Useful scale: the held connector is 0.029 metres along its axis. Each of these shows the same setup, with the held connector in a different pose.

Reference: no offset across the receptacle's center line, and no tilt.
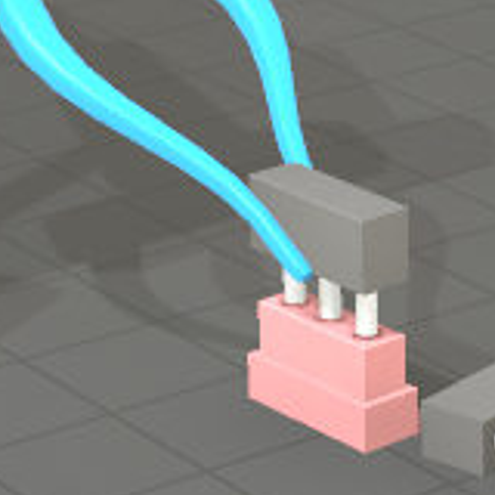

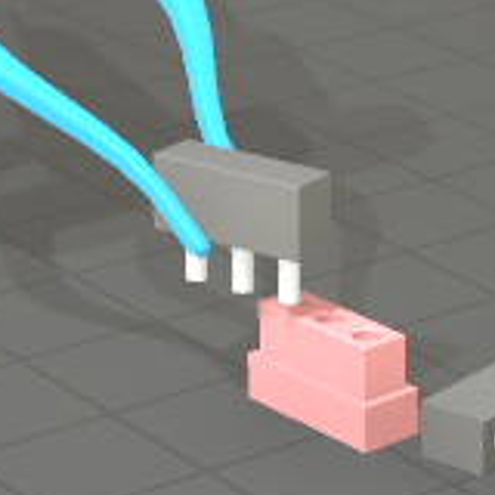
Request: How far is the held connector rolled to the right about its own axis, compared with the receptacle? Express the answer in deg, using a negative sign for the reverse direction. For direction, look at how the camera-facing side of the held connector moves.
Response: 17.2
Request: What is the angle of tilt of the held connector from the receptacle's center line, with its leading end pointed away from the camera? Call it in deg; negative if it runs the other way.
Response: -1.6
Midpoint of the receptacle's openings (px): (330, 317)
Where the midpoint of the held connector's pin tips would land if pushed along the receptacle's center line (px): (243, 306)
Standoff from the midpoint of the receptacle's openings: 4 mm

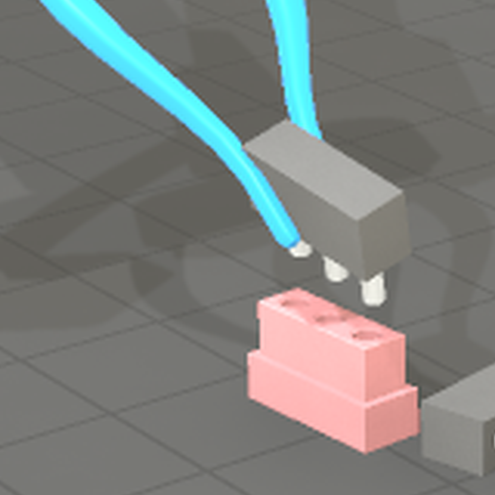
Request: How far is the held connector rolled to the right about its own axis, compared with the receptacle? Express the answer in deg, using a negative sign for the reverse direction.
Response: -0.3
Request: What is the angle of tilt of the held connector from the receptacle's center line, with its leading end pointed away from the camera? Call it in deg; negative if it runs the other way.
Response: 17.6
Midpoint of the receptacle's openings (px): (330, 317)
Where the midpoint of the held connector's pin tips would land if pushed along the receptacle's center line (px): (338, 319)
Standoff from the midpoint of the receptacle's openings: 11 mm

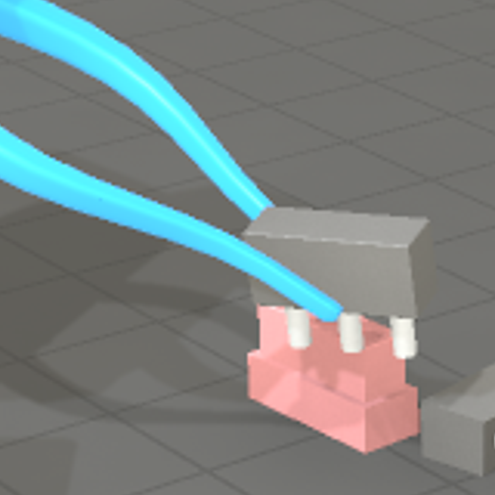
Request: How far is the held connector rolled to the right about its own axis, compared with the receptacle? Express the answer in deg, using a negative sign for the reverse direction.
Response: 27.2
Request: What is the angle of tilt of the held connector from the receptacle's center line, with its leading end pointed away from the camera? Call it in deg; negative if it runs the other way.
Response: 4.8
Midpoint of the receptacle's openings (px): (330, 317)
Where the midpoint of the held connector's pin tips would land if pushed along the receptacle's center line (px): (353, 353)
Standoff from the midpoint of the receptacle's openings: 1 mm

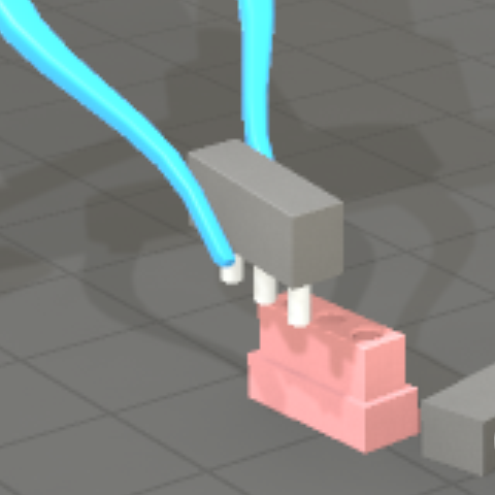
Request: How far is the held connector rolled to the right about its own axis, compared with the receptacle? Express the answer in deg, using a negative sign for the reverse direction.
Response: -3.2
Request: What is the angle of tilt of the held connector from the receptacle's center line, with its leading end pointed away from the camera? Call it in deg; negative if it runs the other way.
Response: 5.3
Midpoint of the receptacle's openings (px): (330, 317)
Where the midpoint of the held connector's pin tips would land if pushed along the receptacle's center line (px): (266, 333)
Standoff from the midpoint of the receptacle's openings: 8 mm

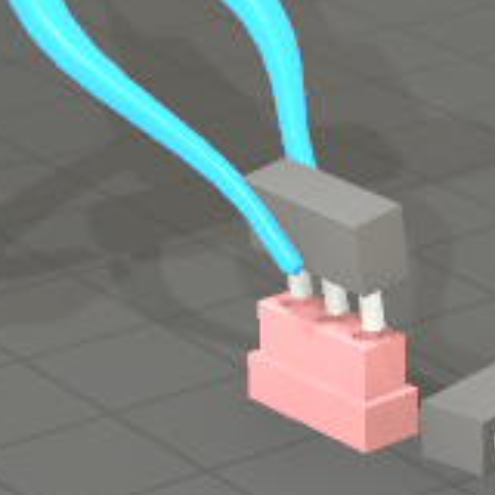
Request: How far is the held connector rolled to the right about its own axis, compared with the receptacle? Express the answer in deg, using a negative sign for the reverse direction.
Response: 0.0
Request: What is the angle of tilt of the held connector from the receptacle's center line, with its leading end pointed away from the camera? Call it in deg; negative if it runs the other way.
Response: 6.2
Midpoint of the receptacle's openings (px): (330, 317)
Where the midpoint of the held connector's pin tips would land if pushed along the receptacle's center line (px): (337, 320)
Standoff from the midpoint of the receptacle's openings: 3 mm

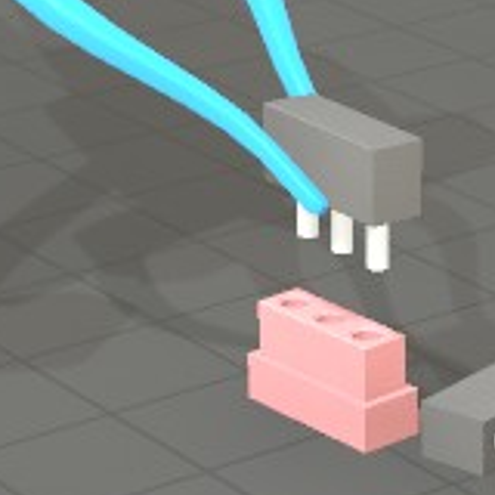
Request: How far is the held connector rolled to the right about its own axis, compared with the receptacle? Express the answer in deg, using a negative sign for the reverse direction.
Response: -2.8
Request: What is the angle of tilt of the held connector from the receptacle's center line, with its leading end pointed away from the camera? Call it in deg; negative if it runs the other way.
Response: -0.9
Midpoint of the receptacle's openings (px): (330, 317)
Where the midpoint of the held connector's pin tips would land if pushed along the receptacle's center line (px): (344, 328)
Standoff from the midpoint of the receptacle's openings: 18 mm

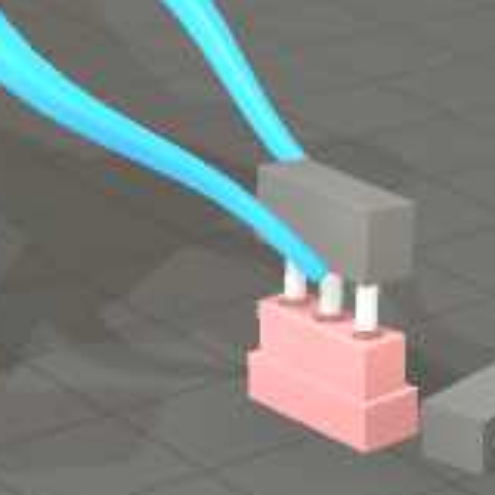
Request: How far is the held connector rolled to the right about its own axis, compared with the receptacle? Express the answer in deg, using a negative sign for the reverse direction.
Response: -1.1
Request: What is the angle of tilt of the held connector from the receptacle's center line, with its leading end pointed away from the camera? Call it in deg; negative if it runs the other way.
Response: -3.9
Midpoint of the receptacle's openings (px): (330, 317)
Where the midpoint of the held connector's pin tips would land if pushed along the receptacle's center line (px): (330, 317)
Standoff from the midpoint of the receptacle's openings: 1 mm
